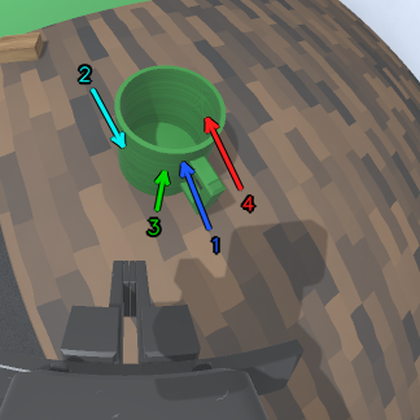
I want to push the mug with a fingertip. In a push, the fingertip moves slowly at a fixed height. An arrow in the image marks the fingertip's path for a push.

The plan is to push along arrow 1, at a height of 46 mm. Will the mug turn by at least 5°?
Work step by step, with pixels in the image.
The push goes from (208, 228) to (183, 164).
In the image, it goes mostly up.
The center of mass is at (168, 143). Projected to the push's height, it's at (170, 134).
The push's line passes through the center of mass.
Pushing up, through the center of mass, slides it with almost no turn.
Answer: No
